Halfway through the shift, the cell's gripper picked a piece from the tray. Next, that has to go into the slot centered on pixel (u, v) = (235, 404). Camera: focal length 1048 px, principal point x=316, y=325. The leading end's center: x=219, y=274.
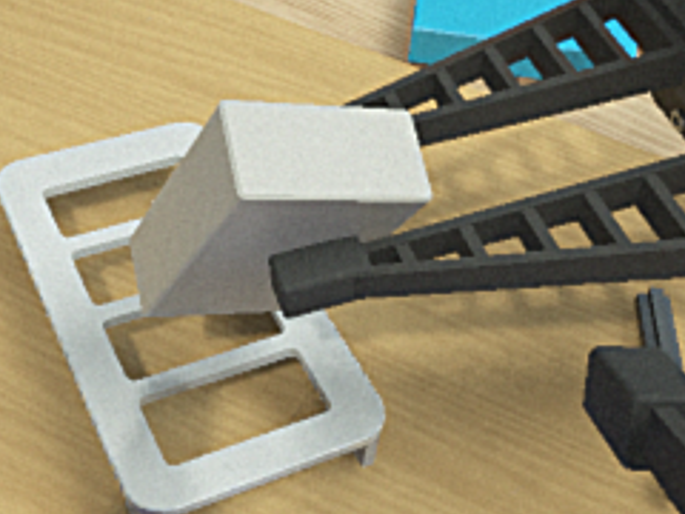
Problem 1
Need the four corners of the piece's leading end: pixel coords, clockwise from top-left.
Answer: x=130, y=238, x=288, y=237, x=304, y=308, x=144, y=315
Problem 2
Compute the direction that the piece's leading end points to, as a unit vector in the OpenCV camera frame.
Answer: [-0.43, 0.36, 0.83]
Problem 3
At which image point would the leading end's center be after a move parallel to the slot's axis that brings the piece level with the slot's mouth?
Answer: x=219, y=352
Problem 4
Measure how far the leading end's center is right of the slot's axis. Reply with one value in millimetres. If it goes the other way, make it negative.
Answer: -4
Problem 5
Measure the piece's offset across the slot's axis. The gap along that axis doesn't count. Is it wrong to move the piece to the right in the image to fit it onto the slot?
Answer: No
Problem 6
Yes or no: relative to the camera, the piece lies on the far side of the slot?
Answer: Yes
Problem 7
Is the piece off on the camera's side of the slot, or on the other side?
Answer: the other side
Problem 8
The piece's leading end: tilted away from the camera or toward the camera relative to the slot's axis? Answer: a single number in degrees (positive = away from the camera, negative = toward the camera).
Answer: +18
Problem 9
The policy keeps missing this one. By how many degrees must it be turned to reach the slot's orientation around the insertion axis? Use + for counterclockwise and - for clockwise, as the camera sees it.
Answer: 8°
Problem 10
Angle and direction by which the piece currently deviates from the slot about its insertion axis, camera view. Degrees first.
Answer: 8° clockwise
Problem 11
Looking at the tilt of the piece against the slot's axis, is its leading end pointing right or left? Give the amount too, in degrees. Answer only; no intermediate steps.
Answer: left, 21°
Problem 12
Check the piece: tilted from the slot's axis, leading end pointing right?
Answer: no
